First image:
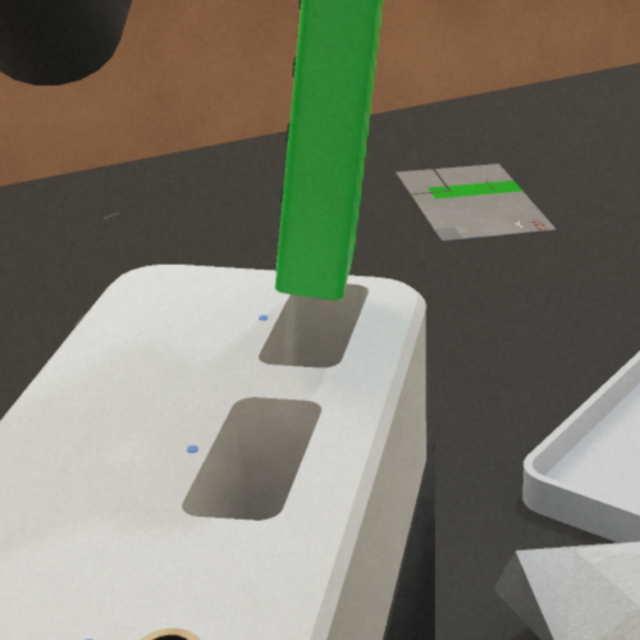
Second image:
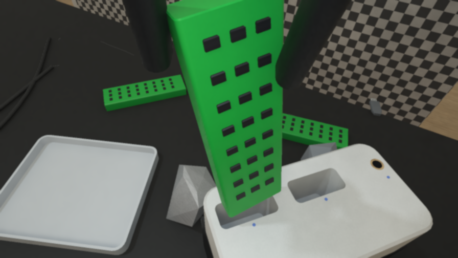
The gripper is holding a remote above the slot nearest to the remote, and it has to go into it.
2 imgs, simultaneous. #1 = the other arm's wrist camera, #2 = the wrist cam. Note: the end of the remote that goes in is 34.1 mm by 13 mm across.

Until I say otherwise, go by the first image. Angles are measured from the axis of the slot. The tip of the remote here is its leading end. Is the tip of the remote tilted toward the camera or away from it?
toward

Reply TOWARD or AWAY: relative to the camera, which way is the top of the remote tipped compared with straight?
AWAY

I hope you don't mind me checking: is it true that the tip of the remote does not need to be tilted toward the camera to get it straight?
Yes

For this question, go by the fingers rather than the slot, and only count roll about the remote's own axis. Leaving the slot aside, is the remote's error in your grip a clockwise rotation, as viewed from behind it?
No

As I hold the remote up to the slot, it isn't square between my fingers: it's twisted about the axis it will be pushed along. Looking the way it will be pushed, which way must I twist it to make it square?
Clockwise

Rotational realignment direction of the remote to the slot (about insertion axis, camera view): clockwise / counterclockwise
clockwise

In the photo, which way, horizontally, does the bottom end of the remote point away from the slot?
Left

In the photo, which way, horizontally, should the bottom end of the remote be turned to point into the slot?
Right

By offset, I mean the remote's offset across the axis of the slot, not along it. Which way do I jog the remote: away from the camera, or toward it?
away
